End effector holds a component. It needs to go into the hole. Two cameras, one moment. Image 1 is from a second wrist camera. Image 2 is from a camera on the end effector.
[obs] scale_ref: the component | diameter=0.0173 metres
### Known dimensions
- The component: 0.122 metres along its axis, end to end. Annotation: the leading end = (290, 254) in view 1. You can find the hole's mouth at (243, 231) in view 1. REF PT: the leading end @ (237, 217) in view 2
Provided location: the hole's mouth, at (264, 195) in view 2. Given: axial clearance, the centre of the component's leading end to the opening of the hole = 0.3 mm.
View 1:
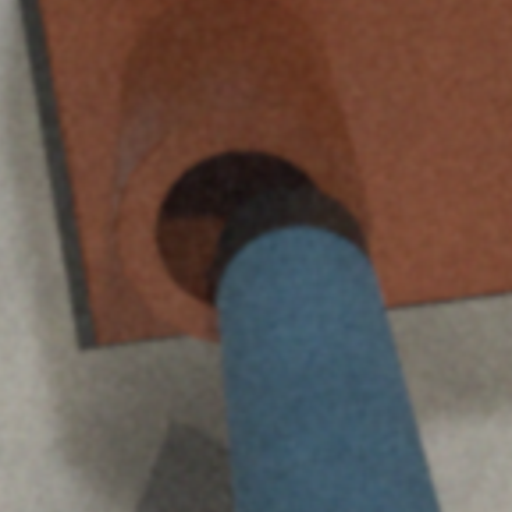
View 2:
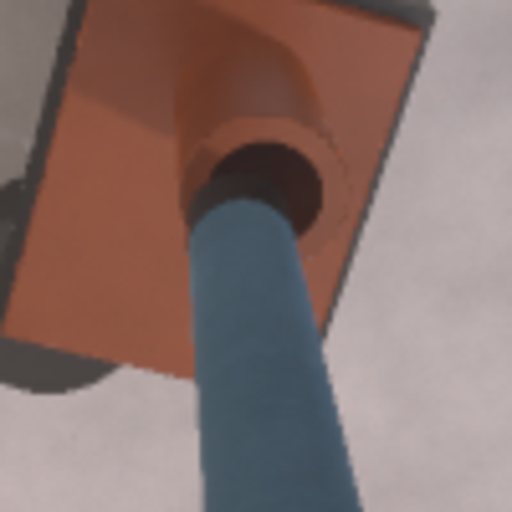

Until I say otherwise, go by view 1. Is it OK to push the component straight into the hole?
No. Move the component 4.9 mm to the left and 3.4 mm nearer to the camera. Then slide it straight in.
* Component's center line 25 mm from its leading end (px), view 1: (309, 360)
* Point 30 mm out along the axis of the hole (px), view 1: (258, 359)
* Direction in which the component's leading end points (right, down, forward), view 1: [0.00, -0.26, 0.97]
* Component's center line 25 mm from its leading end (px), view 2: (248, 290)
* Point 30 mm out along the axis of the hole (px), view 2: (282, 282)
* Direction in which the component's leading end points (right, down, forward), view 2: [0.00, -0.26, 0.97]
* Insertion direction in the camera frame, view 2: [0.00, -0.26, 0.97]
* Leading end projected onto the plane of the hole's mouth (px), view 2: (237, 216)
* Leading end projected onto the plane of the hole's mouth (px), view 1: (290, 253)
